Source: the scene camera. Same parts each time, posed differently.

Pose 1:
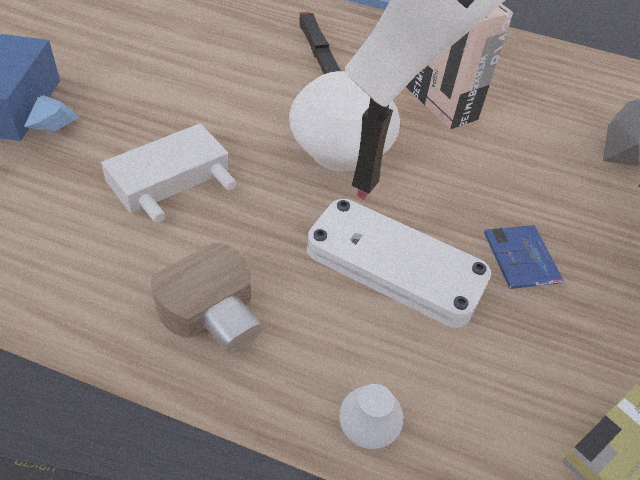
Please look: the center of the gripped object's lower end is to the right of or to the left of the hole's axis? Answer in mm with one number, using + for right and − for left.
0.0
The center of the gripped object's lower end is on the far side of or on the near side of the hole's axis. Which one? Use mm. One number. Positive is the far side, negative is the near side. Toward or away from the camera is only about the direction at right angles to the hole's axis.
0.0
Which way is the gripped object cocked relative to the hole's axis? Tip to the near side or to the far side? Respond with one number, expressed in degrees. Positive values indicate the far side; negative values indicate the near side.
0
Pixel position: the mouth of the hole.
(355, 238)
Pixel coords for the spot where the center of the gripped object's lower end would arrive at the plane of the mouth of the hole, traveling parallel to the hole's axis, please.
(355, 238)
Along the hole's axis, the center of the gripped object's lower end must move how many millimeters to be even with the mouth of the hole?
26.2 mm

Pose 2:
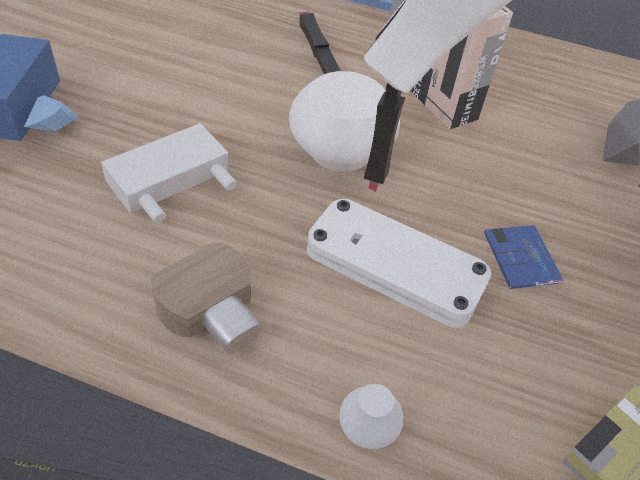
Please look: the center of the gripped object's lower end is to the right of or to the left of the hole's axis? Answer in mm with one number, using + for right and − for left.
+3.4
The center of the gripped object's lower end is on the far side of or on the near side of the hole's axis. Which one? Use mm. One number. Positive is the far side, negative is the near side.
+2.8
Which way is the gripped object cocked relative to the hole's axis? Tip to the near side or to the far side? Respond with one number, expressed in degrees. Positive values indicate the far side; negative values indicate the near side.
-2
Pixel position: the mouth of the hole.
(355, 238)
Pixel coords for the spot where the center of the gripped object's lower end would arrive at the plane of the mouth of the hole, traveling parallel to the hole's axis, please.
(364, 234)
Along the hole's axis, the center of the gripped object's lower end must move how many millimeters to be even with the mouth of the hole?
28.8 mm

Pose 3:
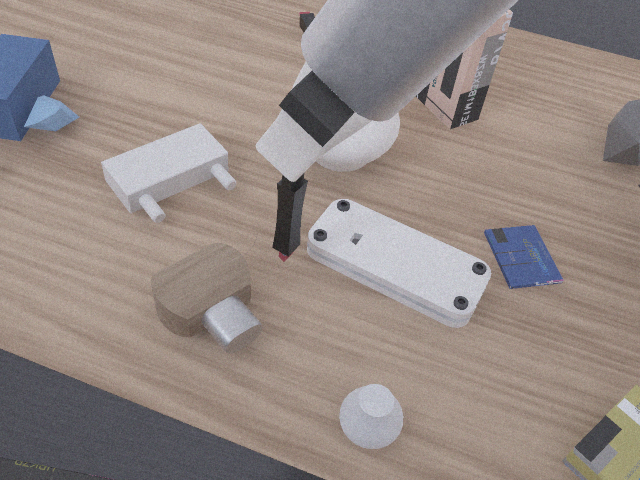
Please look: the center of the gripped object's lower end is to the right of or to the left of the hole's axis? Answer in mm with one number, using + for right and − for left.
-27.9
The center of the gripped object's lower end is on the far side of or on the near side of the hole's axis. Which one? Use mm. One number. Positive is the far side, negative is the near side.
-14.8
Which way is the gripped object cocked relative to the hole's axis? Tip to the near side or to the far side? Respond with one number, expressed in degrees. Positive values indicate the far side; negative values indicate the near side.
-3
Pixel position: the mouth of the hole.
(355, 238)
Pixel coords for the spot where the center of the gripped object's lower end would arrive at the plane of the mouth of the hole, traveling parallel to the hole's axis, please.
(285, 257)
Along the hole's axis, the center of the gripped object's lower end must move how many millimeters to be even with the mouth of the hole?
1.1 mm

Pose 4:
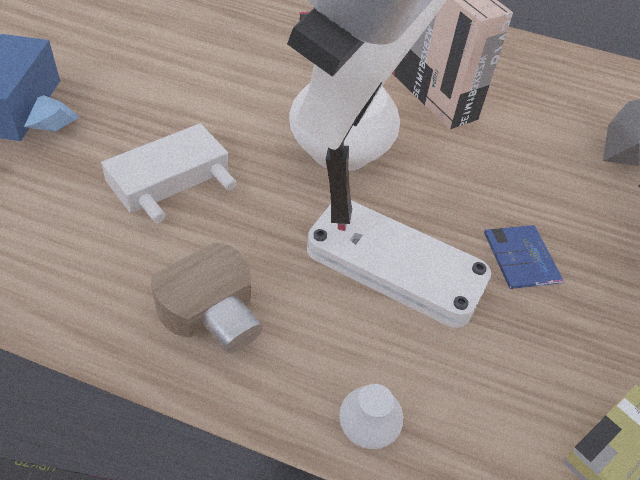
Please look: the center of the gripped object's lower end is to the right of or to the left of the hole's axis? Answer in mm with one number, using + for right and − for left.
-6.3
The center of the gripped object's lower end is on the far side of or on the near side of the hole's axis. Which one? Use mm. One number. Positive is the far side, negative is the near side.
+2.5
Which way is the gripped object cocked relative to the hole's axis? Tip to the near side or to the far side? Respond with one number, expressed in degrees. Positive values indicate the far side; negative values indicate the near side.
0
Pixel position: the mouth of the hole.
(355, 238)
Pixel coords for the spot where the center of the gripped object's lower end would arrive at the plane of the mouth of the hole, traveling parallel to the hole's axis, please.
(341, 231)
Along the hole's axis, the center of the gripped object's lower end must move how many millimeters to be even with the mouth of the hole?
3.5 mm

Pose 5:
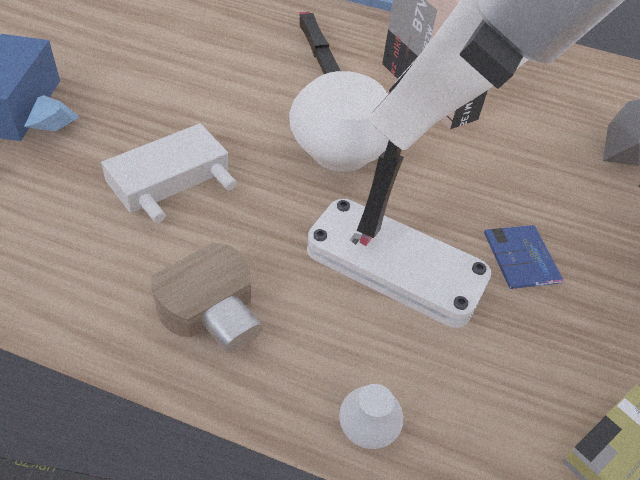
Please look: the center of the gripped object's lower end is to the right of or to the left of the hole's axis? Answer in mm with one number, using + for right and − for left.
+4.0
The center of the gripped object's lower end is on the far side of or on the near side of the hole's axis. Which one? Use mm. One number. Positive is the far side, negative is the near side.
-2.7
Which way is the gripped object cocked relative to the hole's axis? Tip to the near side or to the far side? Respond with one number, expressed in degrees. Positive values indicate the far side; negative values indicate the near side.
-17
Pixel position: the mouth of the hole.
(355, 238)
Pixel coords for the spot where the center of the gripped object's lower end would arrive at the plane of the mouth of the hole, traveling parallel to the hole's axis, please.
(364, 244)
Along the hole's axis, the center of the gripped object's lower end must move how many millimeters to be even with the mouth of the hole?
1.8 mm

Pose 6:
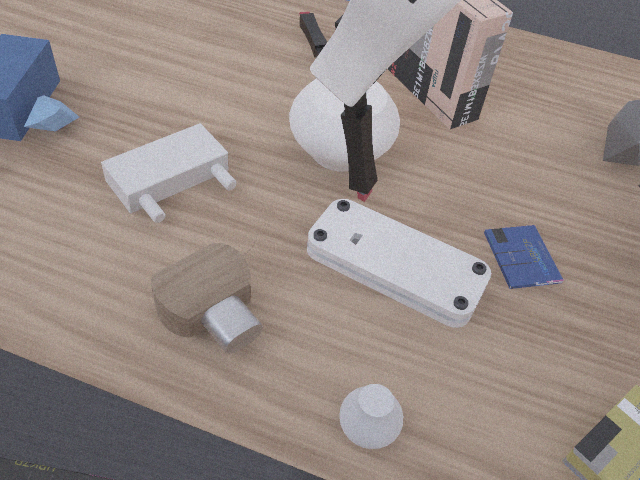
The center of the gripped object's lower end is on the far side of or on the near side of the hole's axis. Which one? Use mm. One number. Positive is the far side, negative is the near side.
-3.9
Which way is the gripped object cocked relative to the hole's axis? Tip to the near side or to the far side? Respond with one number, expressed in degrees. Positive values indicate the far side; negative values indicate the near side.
0
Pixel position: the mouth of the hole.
(355, 238)
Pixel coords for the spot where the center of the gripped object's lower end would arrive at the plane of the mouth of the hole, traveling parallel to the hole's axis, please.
(355, 245)
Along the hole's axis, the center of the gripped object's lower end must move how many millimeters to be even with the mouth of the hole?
29.1 mm
